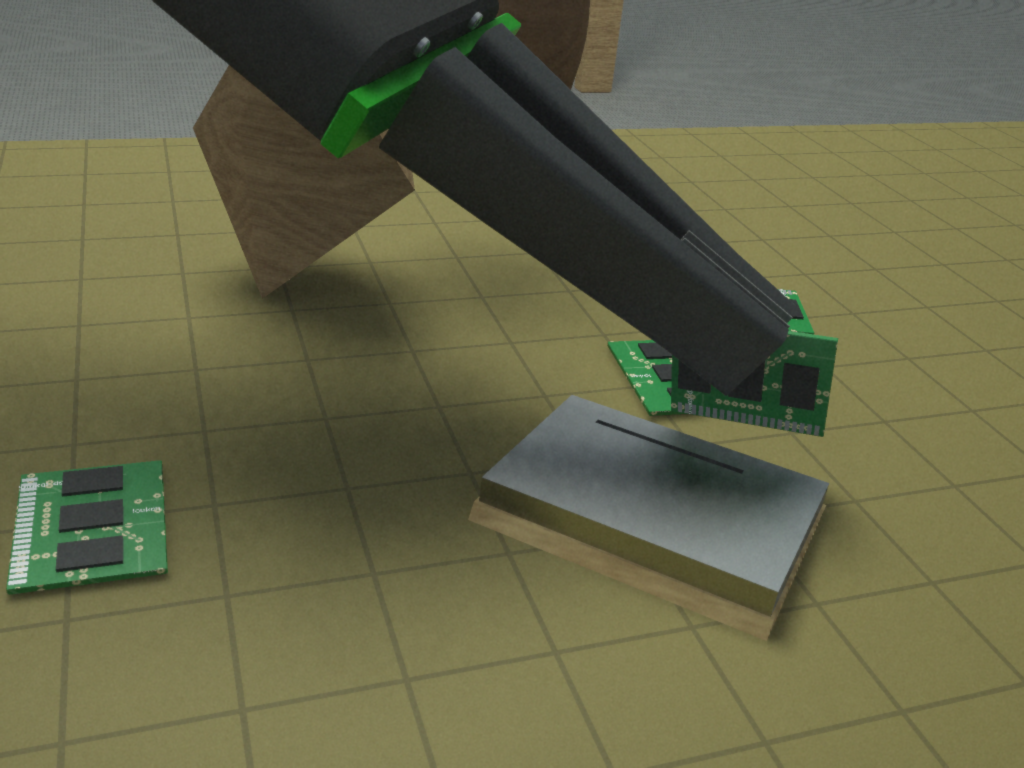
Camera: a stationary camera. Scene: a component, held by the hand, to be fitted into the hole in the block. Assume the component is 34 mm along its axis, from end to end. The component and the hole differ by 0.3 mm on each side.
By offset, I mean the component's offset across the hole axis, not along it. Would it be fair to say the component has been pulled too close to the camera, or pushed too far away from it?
pushed

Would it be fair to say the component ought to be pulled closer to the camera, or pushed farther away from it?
pulled

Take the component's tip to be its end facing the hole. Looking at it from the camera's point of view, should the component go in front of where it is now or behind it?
front

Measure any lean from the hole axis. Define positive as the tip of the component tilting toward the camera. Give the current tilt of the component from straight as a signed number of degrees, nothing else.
-15.3

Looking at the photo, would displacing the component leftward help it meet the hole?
Yes

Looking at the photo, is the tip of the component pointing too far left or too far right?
It's pointing too far right.

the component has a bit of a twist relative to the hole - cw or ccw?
ccw
